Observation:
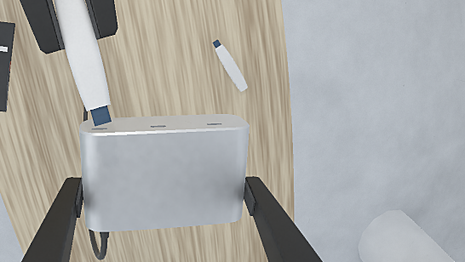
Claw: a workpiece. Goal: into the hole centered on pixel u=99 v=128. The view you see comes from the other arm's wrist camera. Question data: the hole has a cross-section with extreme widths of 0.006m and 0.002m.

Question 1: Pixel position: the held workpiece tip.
[103, 124]

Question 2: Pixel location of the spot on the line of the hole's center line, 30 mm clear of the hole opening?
[96, 46]

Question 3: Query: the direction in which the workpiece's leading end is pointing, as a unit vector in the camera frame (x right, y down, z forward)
[0.28, 0.96, 0.02]

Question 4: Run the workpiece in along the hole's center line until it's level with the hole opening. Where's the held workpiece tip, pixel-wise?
[104, 146]

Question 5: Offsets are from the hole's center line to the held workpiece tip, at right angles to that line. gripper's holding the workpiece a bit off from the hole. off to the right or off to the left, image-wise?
to the right

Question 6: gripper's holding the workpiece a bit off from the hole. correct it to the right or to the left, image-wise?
to the left

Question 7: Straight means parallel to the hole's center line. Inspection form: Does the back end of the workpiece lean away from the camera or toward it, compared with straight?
The back end leans 16.9° away from the camera.

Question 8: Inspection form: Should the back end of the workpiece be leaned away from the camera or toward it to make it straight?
The back end should be leaned 16.9° toward the camera.

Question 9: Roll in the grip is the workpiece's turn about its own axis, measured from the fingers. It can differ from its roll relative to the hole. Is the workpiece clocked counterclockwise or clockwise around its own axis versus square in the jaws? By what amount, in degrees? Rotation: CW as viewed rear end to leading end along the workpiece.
clockwise, 4.6°

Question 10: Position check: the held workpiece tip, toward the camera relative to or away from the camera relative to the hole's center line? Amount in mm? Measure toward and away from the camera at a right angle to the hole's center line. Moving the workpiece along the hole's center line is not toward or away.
toward, 19.6 mm

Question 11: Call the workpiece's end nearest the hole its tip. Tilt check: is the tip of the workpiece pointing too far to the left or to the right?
right
